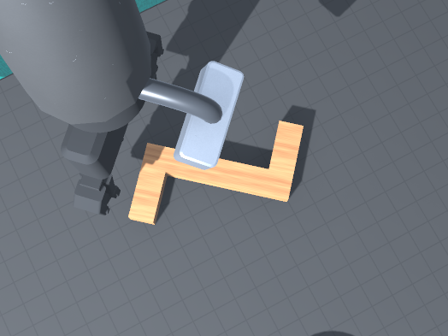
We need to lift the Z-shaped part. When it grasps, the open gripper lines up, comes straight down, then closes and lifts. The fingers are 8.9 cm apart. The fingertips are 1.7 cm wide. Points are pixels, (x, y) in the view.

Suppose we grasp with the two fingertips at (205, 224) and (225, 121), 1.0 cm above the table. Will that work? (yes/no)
yes
